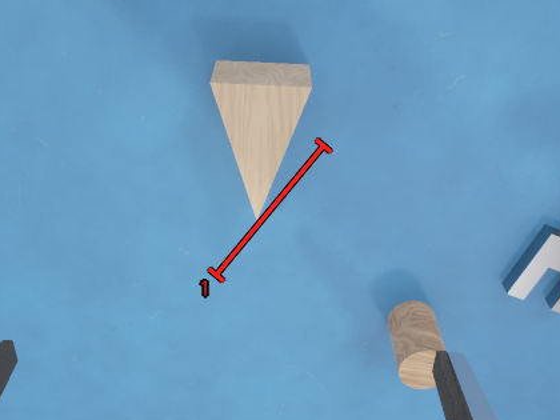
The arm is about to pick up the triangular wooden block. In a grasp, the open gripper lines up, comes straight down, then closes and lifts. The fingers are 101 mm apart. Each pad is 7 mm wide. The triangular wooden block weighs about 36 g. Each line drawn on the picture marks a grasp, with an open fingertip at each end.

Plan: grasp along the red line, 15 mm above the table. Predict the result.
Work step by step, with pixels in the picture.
Open fingertips: (216, 274) and (323, 145)
Way in: clear.
Between the pads: nothing. They close 5 mm to the side of it.
Answer: The fingers miss it, and close on air.
